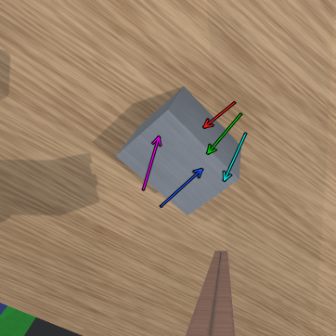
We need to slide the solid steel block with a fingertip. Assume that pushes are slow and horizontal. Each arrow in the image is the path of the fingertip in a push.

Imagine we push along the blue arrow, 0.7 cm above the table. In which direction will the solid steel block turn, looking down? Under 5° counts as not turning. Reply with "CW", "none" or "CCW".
CCW
